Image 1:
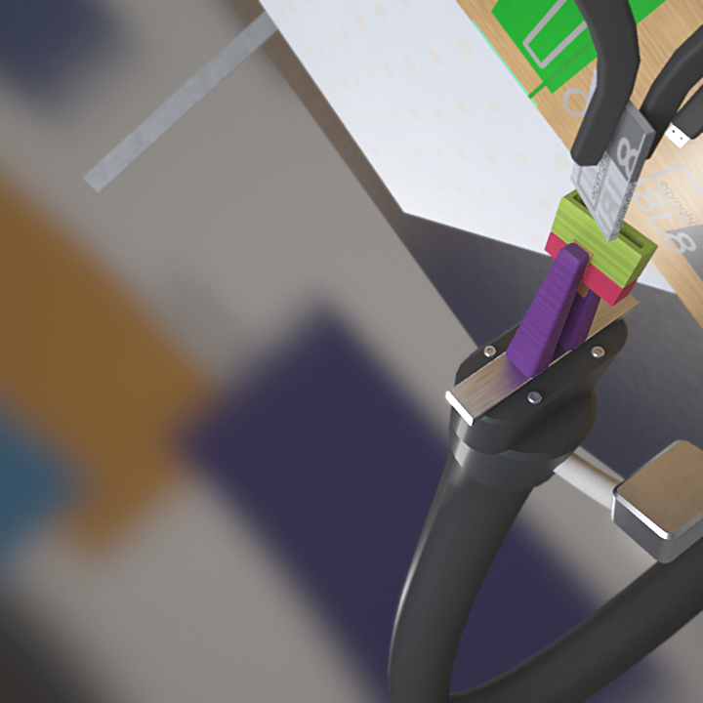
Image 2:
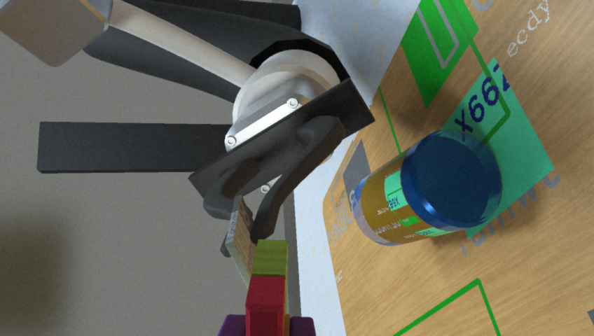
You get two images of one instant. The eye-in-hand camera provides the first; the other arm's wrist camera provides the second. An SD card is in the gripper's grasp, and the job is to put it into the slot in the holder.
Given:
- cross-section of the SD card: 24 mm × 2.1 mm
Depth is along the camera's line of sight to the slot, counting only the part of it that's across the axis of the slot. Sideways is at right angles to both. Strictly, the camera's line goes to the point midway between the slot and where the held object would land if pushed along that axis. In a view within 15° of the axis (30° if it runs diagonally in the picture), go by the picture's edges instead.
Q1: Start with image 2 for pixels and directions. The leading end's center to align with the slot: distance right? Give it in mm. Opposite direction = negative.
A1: +6
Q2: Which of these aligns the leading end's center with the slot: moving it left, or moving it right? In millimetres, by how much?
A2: right, 6 mm
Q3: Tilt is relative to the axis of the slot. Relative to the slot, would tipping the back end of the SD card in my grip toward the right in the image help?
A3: Yes
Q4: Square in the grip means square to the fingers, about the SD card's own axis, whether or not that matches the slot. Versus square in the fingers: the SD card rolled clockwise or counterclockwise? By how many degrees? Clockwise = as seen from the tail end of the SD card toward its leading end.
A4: counterclockwise, 11.1°
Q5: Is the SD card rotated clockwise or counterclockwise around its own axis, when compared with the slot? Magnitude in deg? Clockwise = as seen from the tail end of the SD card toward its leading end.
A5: clockwise, 23.0°
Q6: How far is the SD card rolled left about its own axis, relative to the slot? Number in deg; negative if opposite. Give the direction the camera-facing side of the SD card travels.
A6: +23.0
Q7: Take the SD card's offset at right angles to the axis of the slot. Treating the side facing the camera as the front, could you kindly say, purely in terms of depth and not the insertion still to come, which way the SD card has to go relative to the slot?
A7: Toward the front
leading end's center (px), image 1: (591, 208)
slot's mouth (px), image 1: (608, 219)
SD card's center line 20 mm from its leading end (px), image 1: (609, 145)
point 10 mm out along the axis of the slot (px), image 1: (621, 192)
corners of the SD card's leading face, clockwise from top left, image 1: (569, 179), (577, 177), (616, 240), (607, 242)
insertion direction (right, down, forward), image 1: [0.10, 0.48, 0.87]
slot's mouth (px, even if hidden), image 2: (273, 292)
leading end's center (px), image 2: (248, 282)
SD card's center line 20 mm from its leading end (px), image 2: (252, 245)
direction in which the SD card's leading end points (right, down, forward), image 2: [0.05, 0.31, -0.95]
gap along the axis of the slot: 7 mm
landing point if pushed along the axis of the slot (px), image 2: (245, 299)
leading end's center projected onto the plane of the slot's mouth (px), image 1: (584, 226)
